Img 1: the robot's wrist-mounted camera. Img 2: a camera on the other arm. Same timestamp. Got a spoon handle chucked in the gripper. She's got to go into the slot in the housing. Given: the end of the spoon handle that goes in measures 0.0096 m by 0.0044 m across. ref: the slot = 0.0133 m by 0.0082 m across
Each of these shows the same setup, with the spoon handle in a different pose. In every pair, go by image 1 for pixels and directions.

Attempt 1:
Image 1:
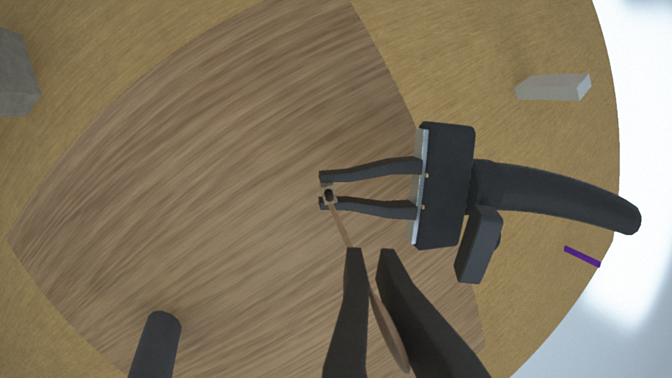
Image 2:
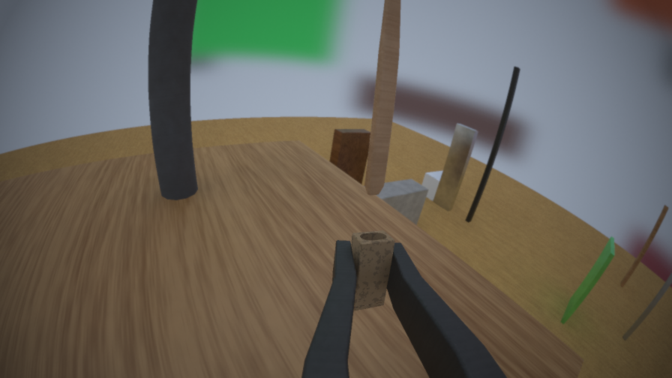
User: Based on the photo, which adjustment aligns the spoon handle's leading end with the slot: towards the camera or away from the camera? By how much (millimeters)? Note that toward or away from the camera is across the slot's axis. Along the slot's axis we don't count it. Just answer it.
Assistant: 2 mm towards
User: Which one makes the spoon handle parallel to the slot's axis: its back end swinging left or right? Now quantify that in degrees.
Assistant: 5 degrees left
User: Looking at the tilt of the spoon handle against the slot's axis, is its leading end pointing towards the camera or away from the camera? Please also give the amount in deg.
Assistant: 0 degrees
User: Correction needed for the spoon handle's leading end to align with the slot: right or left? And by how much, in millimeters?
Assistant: 0 mm
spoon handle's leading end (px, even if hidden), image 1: [331, 206]

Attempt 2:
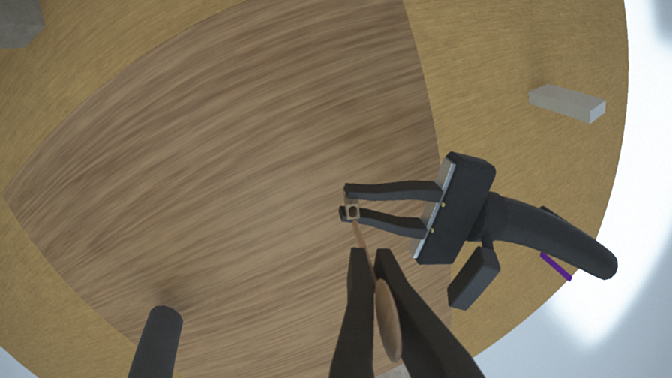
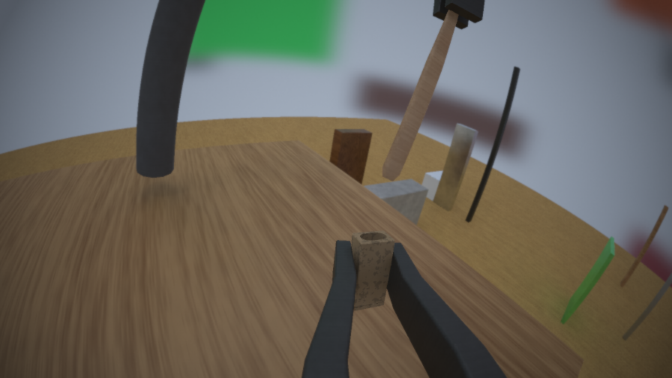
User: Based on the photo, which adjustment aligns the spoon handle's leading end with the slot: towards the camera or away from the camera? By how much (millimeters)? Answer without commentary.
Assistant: 5 mm away
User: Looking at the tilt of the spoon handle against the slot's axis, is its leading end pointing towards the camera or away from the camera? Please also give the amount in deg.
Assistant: 21 degrees away
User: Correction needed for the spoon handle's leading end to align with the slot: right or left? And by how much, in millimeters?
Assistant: 1 mm right
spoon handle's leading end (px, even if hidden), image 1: [354, 224]

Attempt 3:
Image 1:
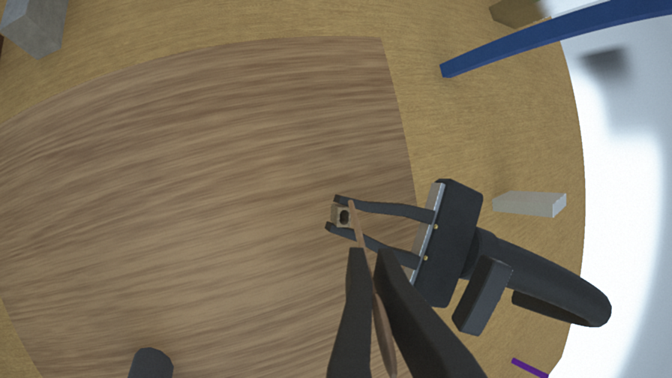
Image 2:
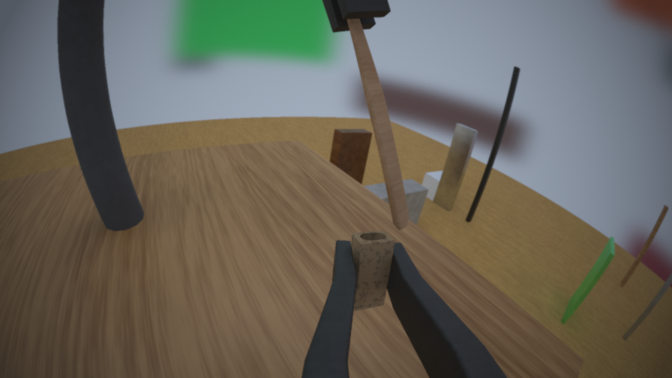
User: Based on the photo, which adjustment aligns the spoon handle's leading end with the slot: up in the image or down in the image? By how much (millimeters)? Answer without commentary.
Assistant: 13 mm down
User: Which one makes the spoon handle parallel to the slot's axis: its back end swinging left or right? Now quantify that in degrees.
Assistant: 7 degrees right
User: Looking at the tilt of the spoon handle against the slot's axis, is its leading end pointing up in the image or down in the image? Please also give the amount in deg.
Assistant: 16 degrees up
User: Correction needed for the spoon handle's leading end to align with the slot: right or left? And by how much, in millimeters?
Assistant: 5 mm left
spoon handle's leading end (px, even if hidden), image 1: [350, 203]

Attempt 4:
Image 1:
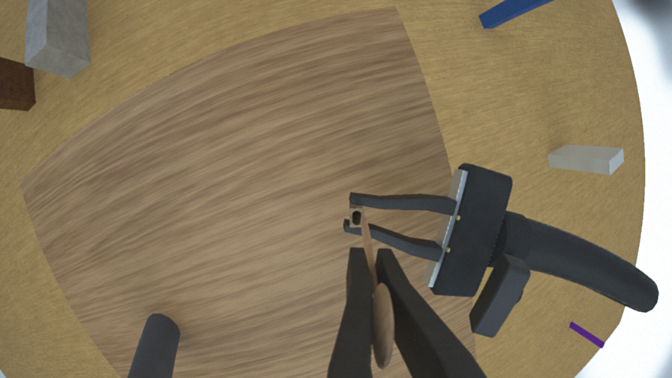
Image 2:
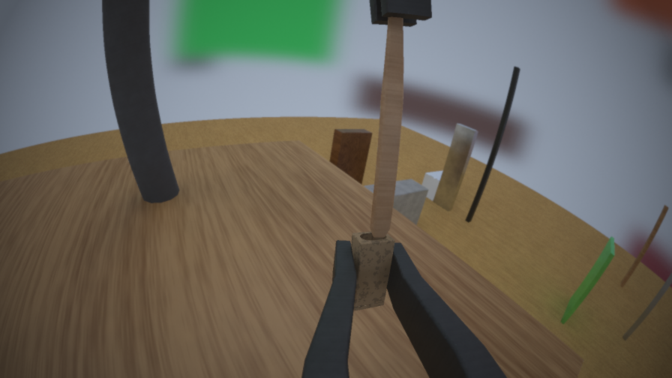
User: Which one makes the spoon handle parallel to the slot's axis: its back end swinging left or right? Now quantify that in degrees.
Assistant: 0 degrees
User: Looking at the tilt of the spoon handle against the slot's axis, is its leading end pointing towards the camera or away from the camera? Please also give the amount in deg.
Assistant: 0 degrees
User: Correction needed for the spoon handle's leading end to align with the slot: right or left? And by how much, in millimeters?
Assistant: 5 mm left
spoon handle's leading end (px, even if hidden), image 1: [363, 218]
